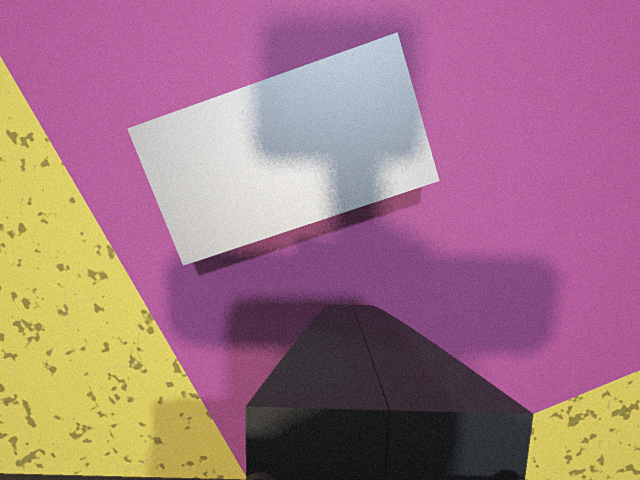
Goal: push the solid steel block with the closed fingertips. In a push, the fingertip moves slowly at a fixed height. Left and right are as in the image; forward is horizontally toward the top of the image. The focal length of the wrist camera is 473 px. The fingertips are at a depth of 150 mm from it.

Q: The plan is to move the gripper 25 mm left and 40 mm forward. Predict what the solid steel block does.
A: It slides, and turns clockwise by about 20° (seen from above).

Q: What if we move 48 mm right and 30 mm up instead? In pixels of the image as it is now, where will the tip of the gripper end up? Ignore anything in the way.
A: [542, 367]

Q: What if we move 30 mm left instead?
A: [255, 322]

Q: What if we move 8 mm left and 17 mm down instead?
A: [324, 304]

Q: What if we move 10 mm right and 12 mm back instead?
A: [381, 356]
